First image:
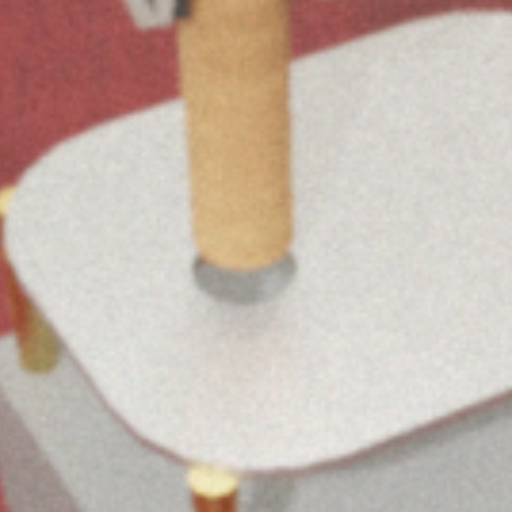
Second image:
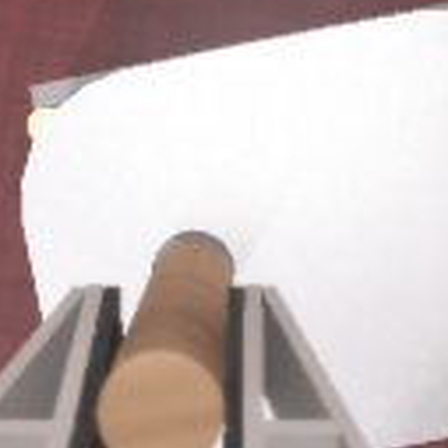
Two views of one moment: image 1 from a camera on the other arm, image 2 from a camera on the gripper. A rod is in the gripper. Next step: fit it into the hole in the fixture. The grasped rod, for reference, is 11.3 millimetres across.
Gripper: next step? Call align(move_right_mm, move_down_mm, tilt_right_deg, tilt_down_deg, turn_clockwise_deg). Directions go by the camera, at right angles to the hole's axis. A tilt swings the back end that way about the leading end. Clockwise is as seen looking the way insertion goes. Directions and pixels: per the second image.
align(0.0, -0.3, 0, 0, 0)
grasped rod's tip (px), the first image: x=243, y=234
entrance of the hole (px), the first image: x=244, y=268
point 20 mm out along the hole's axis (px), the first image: x=237, y=128
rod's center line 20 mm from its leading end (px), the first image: x=236, y=89
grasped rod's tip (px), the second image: x=191, y=281
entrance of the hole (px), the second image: x=193, y=271
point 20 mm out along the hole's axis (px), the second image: x=185, y=303
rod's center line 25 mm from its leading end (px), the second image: x=181, y=325
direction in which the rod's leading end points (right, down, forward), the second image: [0.00, -0.01, 1.00]
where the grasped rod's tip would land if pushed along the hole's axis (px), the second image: x=193, y=273
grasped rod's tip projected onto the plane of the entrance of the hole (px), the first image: x=244, y=270
